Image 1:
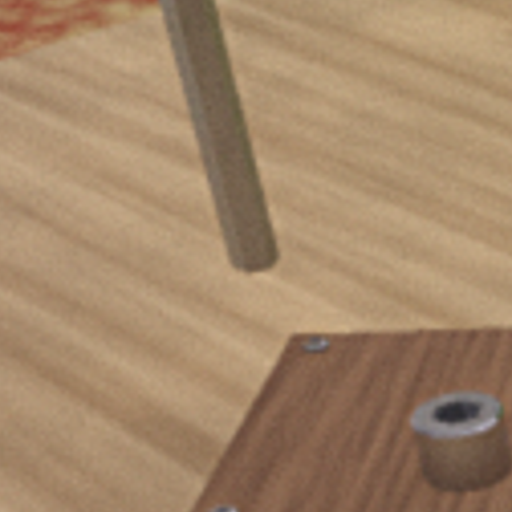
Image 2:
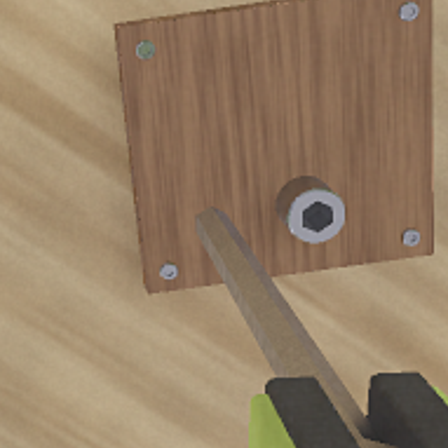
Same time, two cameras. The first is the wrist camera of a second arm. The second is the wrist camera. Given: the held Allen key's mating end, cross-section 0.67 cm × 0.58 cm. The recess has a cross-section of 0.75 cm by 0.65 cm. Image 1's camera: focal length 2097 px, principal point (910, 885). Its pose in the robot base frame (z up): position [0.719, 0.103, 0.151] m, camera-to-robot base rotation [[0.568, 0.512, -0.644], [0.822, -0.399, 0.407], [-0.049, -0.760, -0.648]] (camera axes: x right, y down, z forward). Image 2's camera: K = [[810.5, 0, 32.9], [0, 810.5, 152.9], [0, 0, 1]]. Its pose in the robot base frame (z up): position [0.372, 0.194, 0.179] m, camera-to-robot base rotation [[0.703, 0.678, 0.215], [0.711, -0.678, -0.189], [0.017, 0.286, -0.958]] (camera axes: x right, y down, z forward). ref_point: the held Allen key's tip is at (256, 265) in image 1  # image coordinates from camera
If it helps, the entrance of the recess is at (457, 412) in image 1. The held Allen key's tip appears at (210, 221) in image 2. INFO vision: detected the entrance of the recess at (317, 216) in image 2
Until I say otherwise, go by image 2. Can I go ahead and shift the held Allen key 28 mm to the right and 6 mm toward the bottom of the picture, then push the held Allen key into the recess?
No. Turn the held Allen key 6° anticlockwise, as seen from its back end. Then make that move, and push it straight in.
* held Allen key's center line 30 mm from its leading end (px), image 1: (197, 42)
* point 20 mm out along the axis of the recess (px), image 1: (428, 275)
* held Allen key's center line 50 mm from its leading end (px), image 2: (295, 359)
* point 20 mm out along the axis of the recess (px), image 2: (354, 254)
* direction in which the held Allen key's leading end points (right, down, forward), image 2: [-0.02, -0.29, 0.96]
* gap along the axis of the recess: 18 mm
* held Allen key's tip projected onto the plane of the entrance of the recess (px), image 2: (191, 191)
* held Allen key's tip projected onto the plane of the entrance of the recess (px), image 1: (287, 384)
